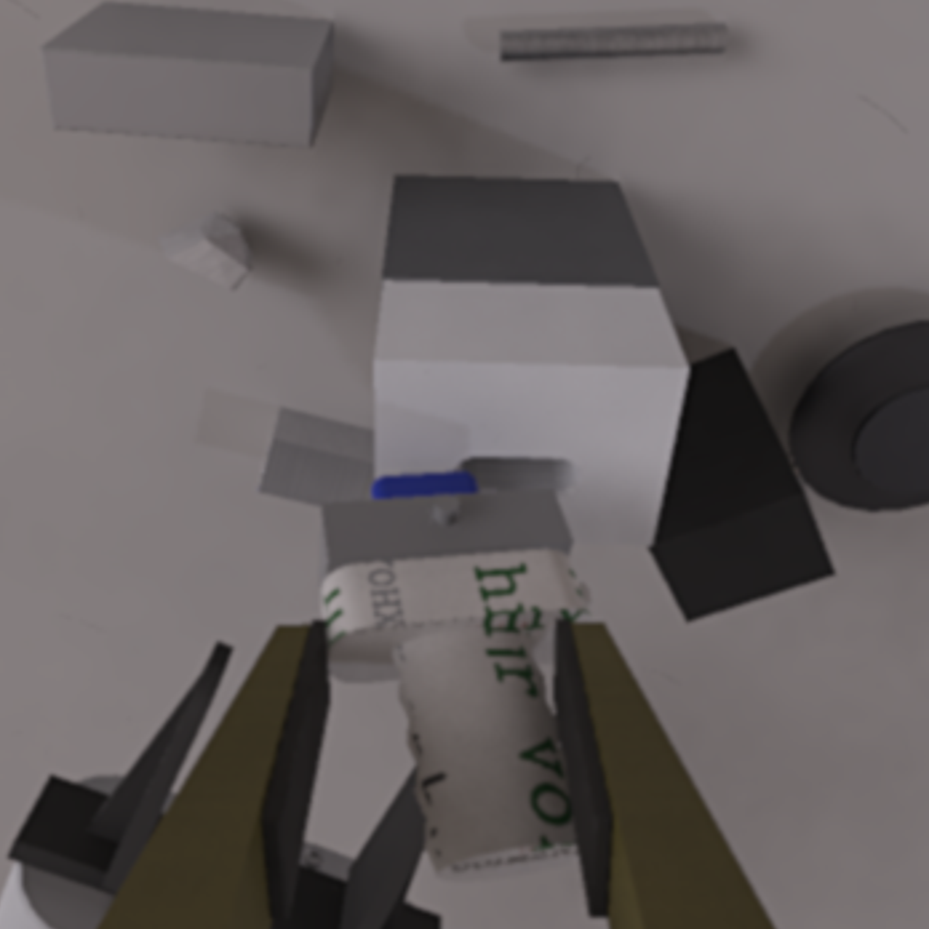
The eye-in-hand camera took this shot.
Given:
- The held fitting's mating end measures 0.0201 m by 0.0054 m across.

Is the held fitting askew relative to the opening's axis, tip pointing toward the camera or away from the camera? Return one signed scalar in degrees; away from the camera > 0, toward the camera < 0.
-7.2
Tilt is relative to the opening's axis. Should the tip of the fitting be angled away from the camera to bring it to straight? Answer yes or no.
yes
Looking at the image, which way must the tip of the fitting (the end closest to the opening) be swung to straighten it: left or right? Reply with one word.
right
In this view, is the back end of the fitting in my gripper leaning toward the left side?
No
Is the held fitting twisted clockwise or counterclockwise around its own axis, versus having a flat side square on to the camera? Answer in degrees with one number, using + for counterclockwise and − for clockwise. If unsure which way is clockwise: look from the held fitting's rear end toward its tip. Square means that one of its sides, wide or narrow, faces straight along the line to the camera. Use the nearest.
-15.0
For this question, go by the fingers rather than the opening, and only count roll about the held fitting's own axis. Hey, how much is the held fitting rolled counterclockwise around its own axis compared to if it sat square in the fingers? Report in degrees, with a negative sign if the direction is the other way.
-7.2
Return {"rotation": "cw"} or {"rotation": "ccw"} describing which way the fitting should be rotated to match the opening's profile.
{"rotation": "ccw"}
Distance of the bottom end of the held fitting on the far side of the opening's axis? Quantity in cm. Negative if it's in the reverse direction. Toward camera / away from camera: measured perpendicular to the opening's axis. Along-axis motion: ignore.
-0.11
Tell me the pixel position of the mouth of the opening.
[517, 477]
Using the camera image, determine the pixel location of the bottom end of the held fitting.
[423, 482]
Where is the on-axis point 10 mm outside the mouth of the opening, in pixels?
[521, 511]
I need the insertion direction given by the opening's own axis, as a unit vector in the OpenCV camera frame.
[0.01, -0.56, 0.83]
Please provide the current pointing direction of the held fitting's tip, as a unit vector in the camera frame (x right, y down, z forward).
[-0.19, -0.64, 0.74]
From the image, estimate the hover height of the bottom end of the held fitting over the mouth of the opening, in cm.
0.22 cm
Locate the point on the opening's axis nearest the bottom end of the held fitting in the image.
[518, 484]
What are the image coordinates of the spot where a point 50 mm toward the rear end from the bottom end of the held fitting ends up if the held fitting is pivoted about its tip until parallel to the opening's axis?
[415, 702]
